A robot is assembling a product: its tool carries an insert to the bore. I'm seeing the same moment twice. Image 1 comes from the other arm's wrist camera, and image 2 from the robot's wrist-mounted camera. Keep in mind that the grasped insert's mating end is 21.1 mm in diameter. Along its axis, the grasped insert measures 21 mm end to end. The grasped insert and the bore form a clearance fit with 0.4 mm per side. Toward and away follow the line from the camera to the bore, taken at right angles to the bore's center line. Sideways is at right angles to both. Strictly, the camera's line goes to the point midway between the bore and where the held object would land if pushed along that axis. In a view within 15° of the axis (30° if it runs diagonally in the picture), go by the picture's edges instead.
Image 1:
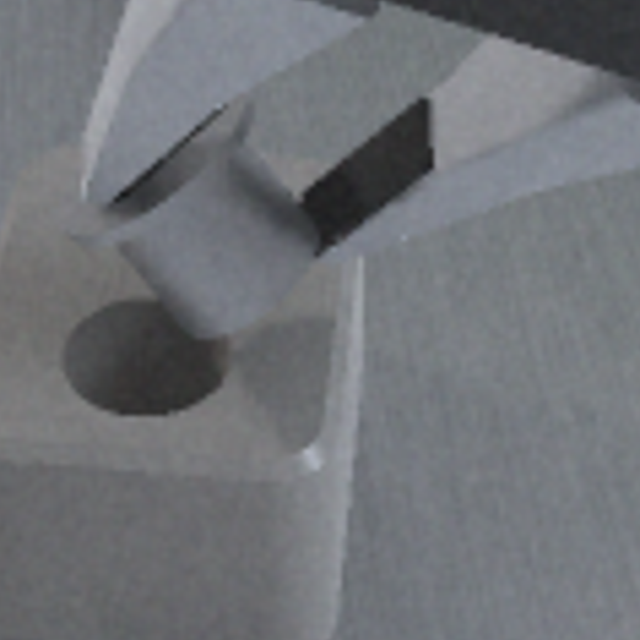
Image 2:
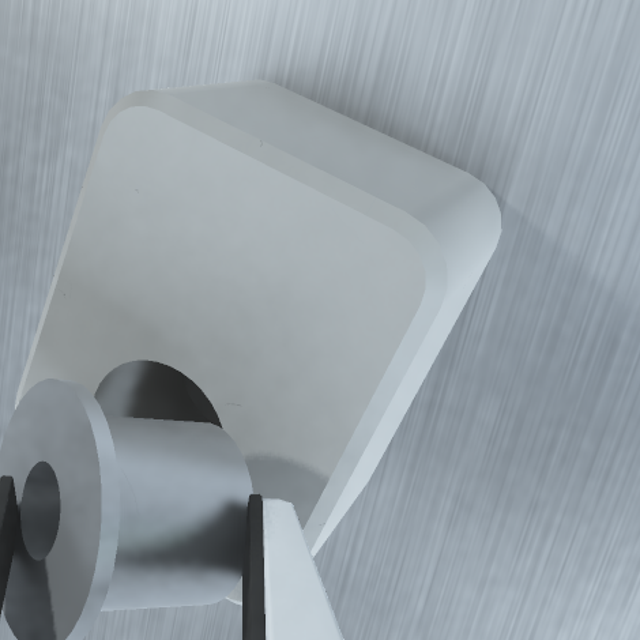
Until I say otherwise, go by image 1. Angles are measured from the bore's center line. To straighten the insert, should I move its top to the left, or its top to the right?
Top to the right
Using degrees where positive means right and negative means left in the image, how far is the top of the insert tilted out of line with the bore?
-33°
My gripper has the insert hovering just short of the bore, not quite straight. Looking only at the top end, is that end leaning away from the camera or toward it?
Away from the camera.
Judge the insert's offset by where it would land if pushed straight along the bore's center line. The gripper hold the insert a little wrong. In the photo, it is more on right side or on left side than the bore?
Right side
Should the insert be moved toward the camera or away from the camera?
toward the camera
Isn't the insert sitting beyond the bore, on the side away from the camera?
Yes
